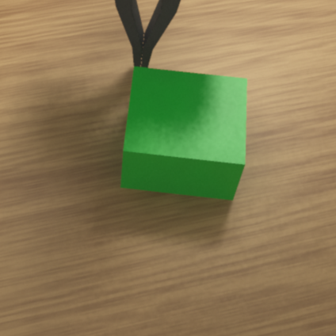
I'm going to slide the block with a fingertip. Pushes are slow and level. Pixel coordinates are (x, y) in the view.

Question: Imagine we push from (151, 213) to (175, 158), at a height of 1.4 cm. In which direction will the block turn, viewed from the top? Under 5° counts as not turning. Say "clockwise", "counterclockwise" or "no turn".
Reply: no turn
